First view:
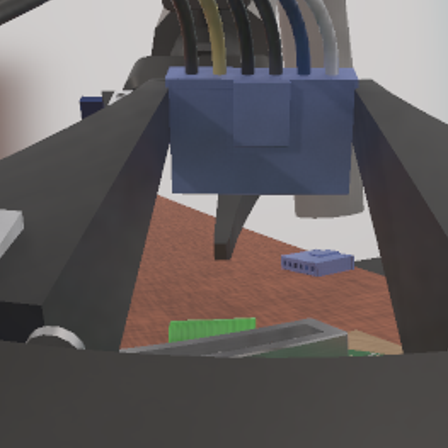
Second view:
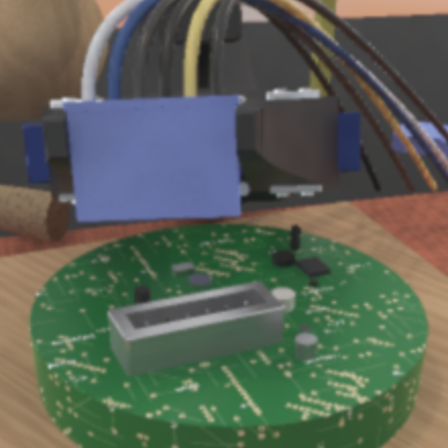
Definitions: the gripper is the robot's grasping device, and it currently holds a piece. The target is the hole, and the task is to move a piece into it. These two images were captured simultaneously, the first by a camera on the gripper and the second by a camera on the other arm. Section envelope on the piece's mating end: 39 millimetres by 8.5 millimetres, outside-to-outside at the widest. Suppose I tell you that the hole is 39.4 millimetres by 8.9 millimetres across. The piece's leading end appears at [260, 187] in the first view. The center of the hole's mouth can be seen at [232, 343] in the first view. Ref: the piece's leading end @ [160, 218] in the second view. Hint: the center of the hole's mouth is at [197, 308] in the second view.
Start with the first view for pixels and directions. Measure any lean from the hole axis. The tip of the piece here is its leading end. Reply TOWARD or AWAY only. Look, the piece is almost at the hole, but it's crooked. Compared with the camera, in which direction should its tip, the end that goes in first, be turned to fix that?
TOWARD
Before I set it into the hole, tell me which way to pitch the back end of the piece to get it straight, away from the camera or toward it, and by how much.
Away from the camera by 21°
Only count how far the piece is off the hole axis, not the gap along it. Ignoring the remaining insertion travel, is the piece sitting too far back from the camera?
Yes.
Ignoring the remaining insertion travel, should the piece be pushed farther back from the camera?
No.
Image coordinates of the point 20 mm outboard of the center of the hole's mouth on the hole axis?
[226, 253]
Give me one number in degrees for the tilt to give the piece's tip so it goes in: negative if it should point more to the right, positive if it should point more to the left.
-3°
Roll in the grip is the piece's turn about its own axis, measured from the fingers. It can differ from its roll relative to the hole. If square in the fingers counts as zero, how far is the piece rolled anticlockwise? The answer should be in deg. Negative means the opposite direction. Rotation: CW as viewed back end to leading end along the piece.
0
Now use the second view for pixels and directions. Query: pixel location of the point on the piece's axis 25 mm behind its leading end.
[153, 109]
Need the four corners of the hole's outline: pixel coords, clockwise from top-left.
[124, 314], [254, 288], [267, 302], [135, 329]
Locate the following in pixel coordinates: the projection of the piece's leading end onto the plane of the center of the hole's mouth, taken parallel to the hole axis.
[165, 333]
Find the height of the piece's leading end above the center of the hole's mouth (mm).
32.5 mm
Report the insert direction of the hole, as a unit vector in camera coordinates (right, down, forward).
[-0.03, 0.79, 0.62]
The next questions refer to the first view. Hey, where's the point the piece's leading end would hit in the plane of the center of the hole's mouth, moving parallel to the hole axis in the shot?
[268, 324]
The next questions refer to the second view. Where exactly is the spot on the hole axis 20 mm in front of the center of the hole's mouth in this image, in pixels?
[196, 242]
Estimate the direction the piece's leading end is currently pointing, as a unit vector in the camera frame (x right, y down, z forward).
[0.04, 0.96, 0.29]
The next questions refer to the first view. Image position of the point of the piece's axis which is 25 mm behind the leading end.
[261, 82]
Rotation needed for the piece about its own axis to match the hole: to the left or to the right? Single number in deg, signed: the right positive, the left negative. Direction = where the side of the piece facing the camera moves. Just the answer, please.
26
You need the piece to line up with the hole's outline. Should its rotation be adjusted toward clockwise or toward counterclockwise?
It should be adjusted toward counterclockwise.
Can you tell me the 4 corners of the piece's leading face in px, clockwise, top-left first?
[176, 178], [344, 179], [348, 195], [172, 194]
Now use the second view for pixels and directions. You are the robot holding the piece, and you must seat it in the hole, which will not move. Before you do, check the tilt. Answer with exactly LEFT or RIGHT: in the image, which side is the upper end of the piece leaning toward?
LEFT
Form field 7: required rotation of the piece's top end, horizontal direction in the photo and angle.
Right, 2°
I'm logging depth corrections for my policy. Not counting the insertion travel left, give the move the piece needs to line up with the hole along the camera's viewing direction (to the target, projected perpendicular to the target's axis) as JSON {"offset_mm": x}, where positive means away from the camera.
{"offset_mm": 13.0}
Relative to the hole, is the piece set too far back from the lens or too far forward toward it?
Too far forward toward the lens, 13.0 mm.
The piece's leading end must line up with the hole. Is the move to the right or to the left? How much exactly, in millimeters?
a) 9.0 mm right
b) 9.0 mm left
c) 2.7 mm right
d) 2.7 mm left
a
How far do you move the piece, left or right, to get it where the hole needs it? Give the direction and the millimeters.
9.0 mm right
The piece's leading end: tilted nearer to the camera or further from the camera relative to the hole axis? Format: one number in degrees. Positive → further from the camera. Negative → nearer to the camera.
-21
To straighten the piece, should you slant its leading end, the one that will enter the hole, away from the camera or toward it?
away
